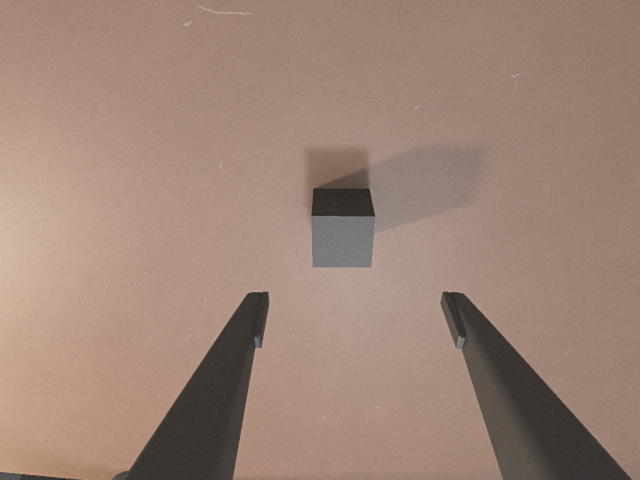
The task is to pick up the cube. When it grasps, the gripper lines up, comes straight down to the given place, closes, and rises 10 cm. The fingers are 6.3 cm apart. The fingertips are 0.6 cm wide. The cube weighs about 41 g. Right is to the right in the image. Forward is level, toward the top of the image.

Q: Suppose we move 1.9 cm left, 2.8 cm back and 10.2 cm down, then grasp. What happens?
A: A finger hits the cube on the way in.

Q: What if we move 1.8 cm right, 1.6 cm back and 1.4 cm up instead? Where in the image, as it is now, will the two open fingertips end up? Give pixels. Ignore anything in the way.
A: (317, 357) and (494, 358)

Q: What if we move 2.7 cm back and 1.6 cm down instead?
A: (277, 319) and (421, 319)

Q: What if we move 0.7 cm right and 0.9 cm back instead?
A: (288, 314) and (454, 314)

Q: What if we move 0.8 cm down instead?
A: (271, 282) and (435, 282)

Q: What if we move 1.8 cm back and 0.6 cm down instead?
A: (274, 321) and (429, 321)

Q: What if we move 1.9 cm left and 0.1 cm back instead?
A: (217, 299) and (388, 299)

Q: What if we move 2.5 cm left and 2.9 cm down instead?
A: (219, 252) and (366, 252)

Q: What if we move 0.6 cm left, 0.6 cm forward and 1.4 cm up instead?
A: (243, 310) and (435, 310)
